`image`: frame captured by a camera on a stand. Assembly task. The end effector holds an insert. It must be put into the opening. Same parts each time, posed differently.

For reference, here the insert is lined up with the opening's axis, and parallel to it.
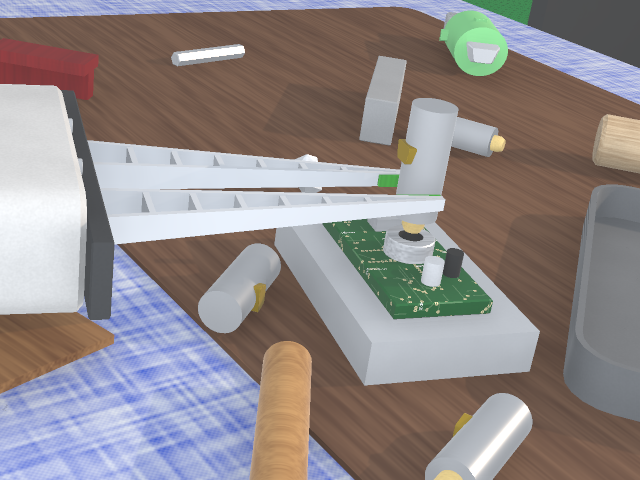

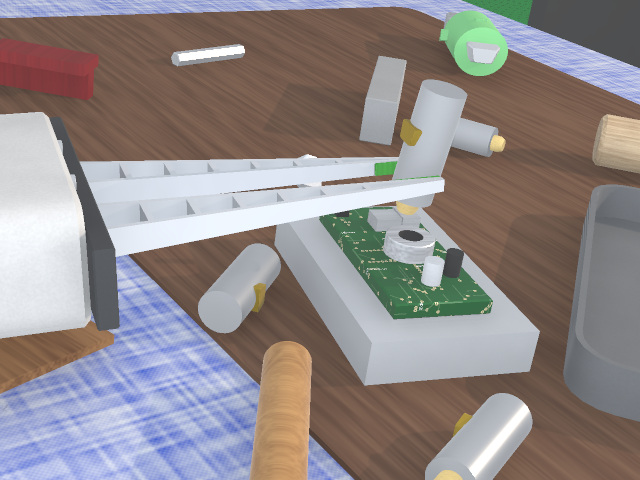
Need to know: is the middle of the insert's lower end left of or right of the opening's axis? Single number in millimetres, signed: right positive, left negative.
-3.5

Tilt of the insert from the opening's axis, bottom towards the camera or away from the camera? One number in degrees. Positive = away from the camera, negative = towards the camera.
1

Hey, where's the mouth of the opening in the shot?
[410, 235]

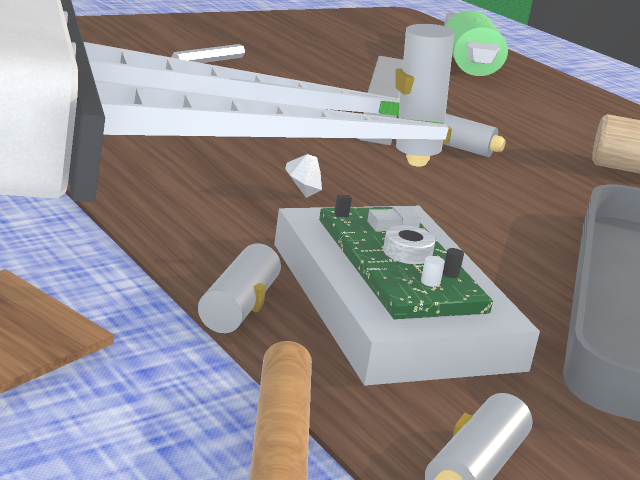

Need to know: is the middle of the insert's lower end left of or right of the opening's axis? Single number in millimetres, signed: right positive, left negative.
-2.4

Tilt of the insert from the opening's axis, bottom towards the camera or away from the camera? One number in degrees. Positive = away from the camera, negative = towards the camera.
2

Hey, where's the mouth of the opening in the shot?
[410, 235]

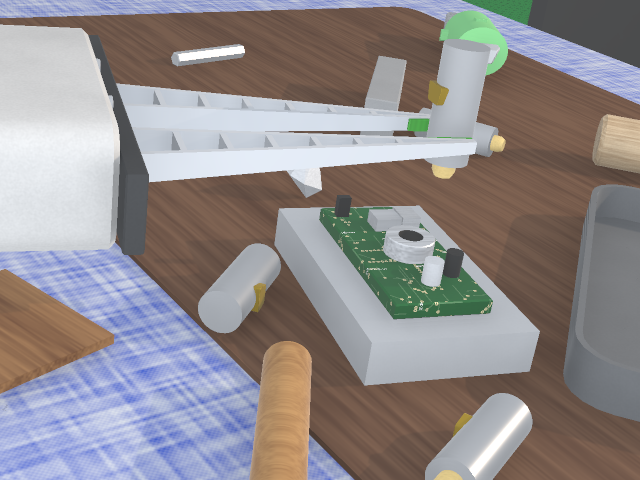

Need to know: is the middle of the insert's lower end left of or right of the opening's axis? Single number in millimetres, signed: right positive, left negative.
6.9

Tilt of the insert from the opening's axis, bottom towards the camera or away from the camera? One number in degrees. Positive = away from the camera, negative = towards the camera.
-1

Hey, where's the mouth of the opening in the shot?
[410, 235]

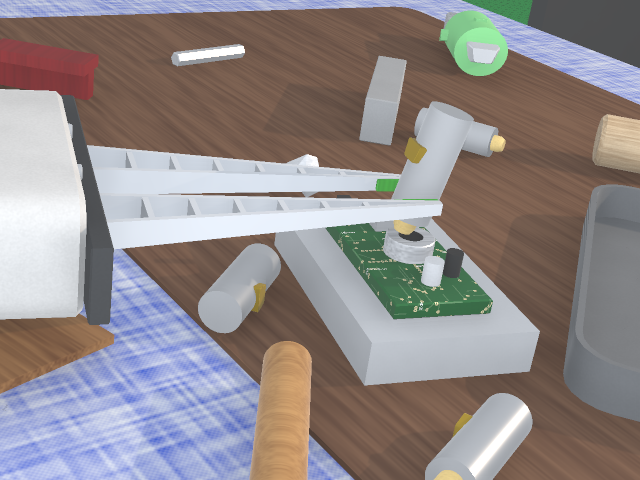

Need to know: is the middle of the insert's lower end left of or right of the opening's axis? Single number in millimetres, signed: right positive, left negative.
-3.5

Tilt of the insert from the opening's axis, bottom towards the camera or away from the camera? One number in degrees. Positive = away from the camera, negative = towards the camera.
-5

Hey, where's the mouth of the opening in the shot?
[410, 235]

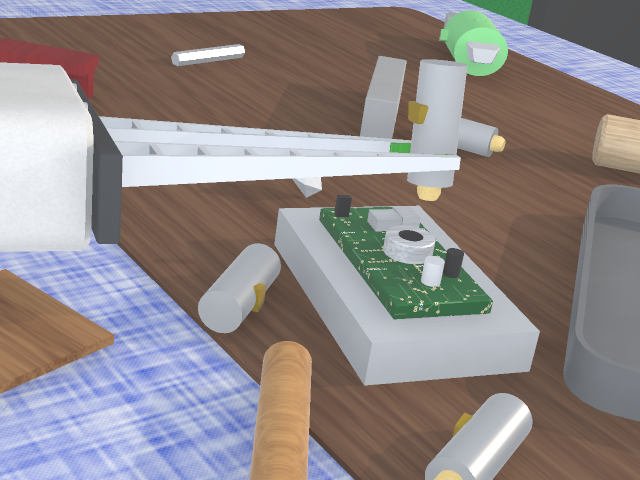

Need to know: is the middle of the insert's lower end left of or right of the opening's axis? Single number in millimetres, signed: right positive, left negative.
3.5

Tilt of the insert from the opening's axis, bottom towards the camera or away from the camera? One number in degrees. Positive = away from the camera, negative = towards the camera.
-9

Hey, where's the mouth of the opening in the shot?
[410, 235]

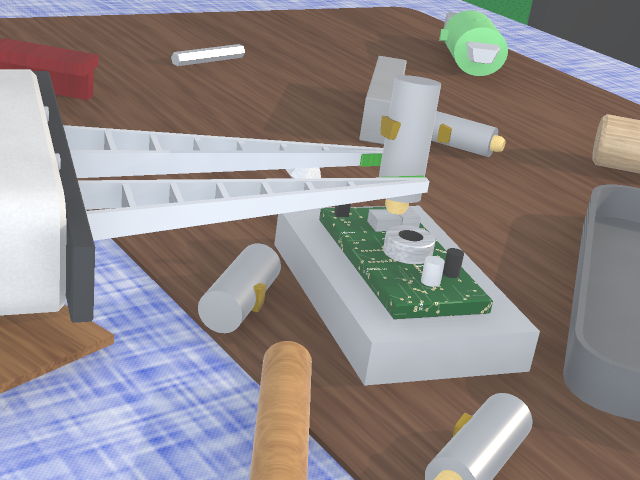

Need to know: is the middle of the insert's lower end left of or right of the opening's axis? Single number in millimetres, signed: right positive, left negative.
-6.8

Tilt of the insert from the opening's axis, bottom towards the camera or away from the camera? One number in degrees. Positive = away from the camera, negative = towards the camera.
-7

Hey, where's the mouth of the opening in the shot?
[410, 235]

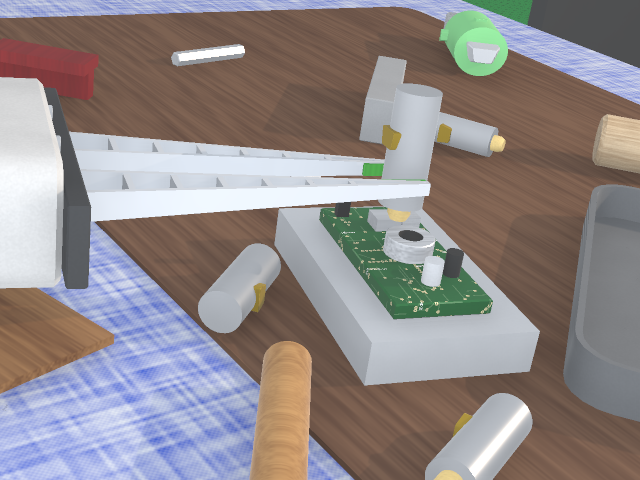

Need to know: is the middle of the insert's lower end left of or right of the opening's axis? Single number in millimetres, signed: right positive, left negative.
-5.7

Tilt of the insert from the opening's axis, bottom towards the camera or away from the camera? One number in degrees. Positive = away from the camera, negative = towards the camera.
-2

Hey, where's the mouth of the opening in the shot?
[410, 235]
